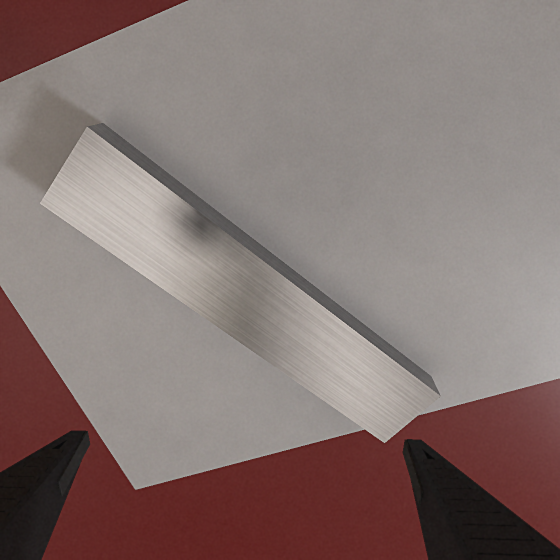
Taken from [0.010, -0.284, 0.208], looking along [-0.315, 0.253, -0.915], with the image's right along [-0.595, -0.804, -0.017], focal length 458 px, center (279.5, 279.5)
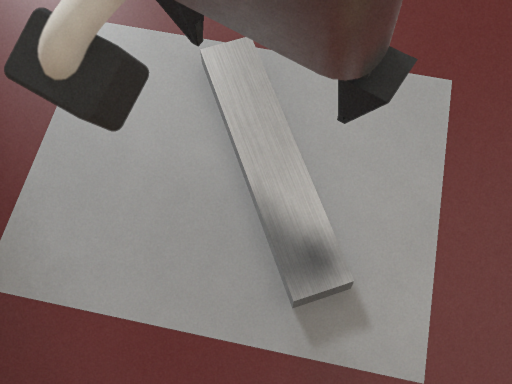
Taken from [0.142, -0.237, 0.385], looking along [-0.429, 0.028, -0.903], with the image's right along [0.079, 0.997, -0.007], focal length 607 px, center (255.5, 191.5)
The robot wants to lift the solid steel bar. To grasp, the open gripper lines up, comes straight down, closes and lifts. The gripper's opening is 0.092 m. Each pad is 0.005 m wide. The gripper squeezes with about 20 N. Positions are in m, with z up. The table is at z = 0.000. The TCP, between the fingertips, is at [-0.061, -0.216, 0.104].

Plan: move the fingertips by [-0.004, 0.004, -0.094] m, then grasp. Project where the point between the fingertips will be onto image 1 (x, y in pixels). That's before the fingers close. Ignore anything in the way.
[260, 309]

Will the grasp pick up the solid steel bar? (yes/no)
no
